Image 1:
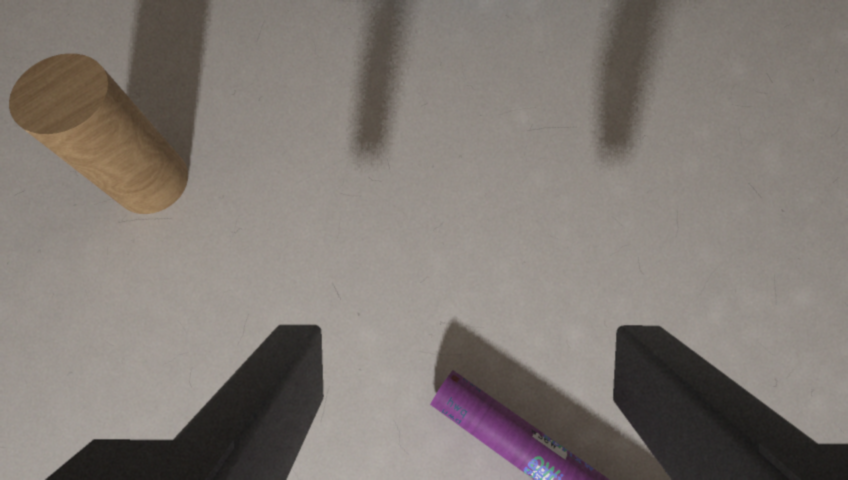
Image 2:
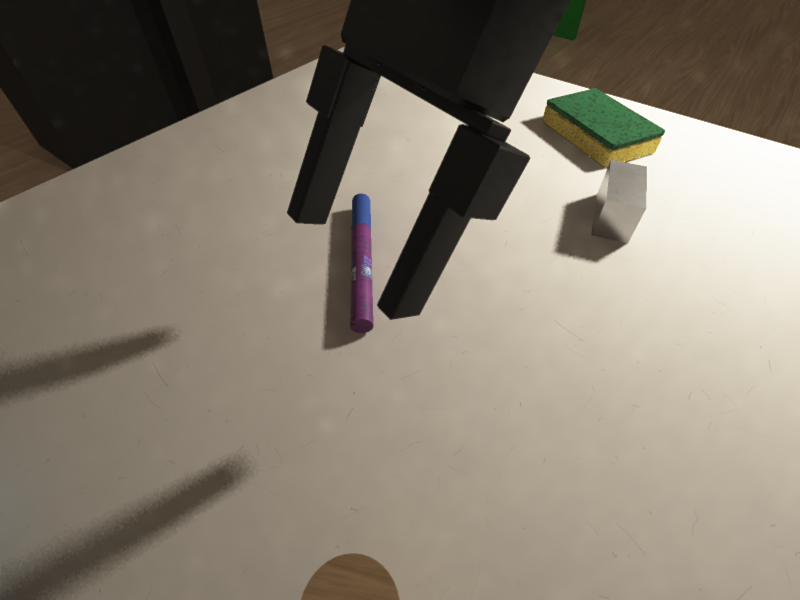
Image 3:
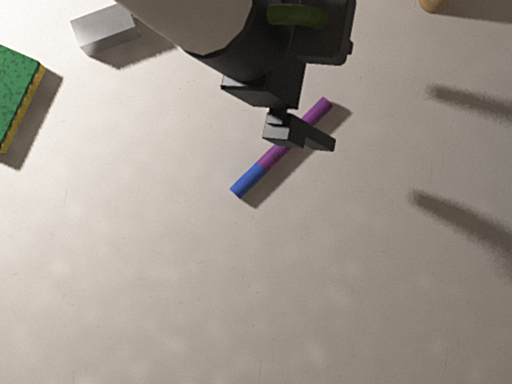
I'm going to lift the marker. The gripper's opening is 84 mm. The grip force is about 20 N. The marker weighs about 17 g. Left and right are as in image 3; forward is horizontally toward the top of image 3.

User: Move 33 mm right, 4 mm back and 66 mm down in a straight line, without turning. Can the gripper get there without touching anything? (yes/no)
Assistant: no
